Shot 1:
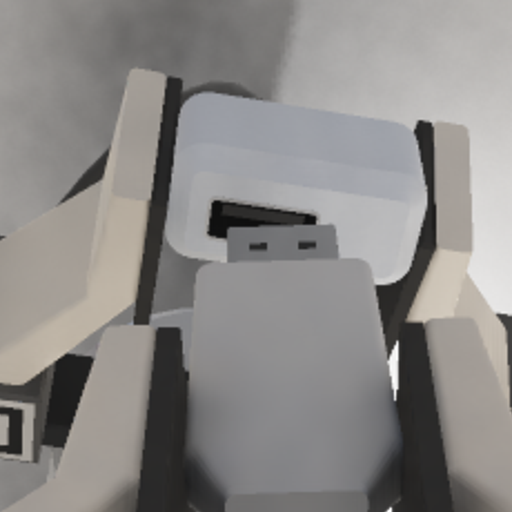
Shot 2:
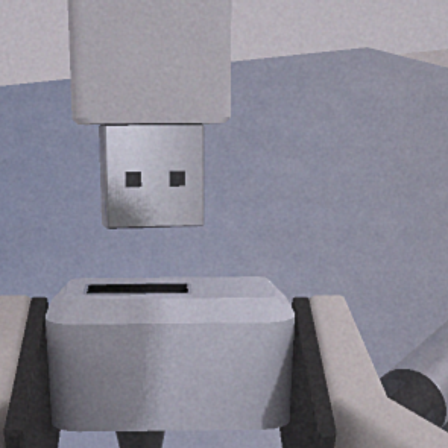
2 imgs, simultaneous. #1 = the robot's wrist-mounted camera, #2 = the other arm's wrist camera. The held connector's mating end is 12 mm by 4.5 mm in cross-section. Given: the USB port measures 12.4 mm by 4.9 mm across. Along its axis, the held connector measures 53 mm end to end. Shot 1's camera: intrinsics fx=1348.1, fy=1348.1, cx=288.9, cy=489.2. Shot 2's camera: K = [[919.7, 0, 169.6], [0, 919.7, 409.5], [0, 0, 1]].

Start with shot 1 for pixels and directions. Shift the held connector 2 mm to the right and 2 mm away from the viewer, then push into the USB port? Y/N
No. That move goes the wrong way. Tilt the held connector's back end 6° away from the viewer, pivoting on its tip. Turn it 11° clockwise, as seen from its back end. Shift the held connector 2 mm to the left and 2 mm away from the viewer. Then guide it straight in.
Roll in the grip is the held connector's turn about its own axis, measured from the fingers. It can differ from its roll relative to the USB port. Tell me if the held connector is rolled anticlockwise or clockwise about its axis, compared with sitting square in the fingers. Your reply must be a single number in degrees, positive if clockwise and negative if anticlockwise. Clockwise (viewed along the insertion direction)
0
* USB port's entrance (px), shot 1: (262, 225)
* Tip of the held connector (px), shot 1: (281, 243)
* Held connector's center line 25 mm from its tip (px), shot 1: (287, 350)
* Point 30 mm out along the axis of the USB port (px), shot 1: (261, 374)
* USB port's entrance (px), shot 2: (137, 288)
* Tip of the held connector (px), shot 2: (152, 226)
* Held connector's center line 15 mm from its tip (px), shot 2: (150, 97)
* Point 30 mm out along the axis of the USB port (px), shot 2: (132, 24)
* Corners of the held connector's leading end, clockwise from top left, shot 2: (101, 226), (196, 223), (204, 226), (106, 229)
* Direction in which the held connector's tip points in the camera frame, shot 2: [0.01, 0.96, 0.27]
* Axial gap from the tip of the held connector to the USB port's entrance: 7 mm
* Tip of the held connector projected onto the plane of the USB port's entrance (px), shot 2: (153, 284)
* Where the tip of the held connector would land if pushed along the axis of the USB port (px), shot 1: (281, 212)
